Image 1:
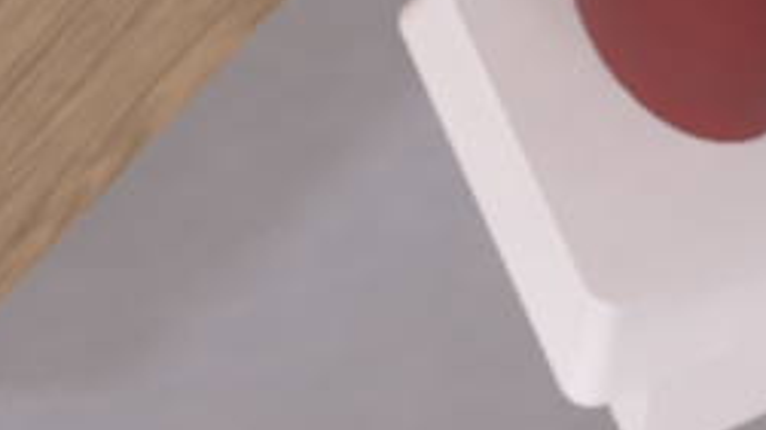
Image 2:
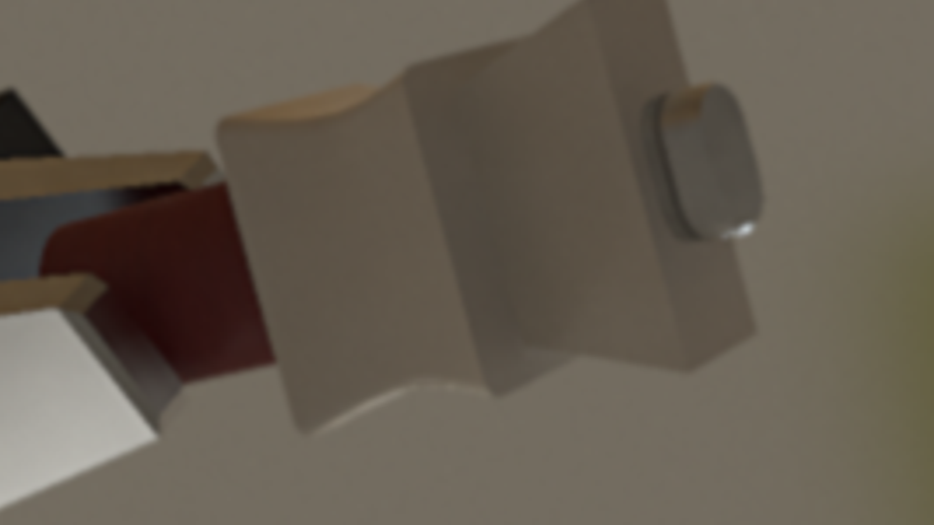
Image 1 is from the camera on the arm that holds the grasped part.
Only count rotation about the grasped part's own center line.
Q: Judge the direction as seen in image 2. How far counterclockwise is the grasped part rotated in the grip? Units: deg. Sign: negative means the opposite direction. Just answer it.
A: -26
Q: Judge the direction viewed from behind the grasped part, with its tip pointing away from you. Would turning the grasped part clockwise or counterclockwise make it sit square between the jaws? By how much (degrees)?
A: clockwise, 26 degrees
